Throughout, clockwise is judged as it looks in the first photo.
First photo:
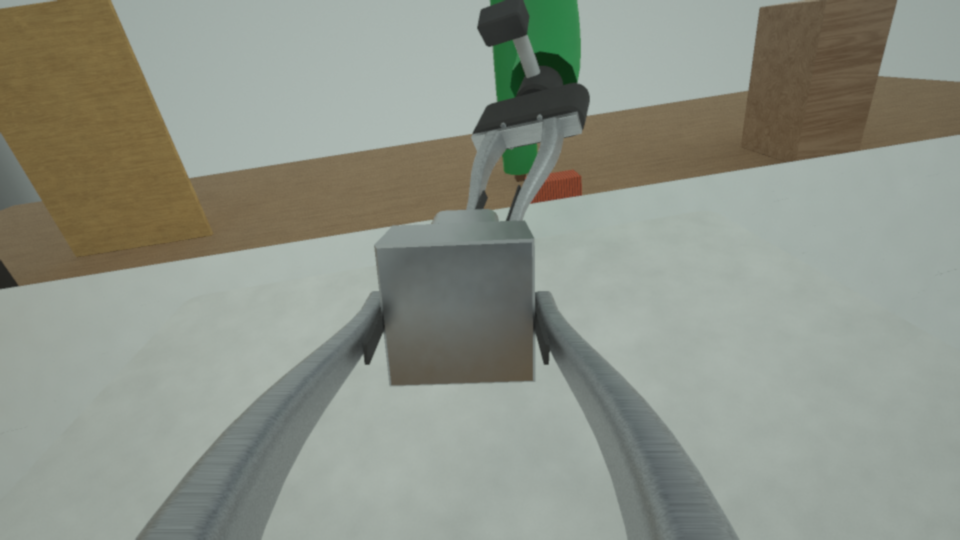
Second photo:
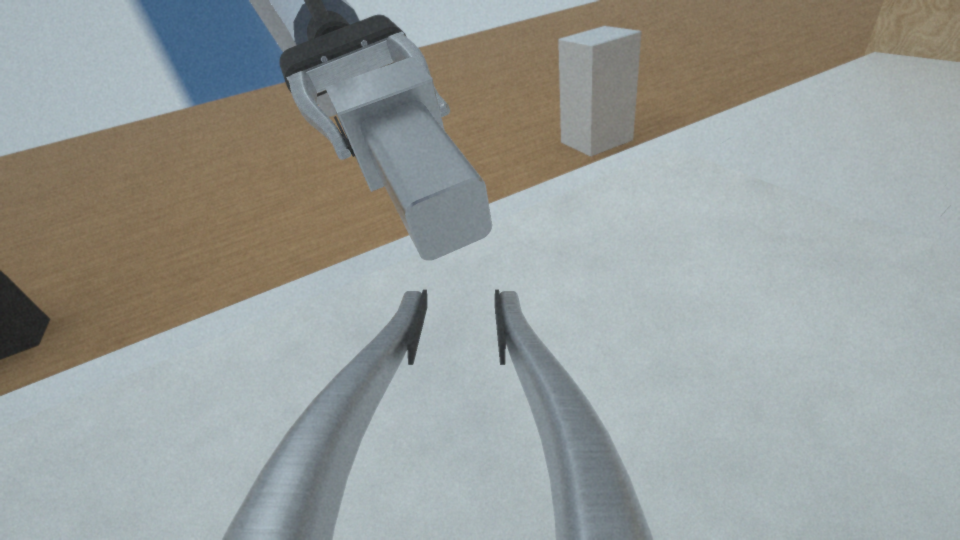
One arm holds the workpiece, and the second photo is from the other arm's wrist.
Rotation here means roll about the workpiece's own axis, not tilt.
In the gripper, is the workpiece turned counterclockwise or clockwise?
counterclockwise
